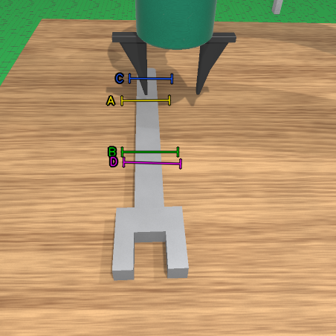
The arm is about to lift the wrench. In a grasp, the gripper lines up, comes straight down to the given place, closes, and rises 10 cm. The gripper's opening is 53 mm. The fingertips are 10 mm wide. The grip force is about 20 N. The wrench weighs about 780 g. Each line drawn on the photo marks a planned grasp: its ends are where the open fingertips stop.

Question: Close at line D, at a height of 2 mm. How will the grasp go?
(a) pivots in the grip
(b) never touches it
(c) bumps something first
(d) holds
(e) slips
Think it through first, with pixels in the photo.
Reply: Open fingertips: (123, 162) and (180, 163)
Way in: clear.
The fingers overlap it by 12 mm from their tips.
Width at the pads: 23 mm
Once gripped, the pads press on it head-on.
Weight: about 780 g
Center of mass: (148, 151), 10 mm horizontally from the middle of where it's gripped
The pads can hold that.
Answer: d
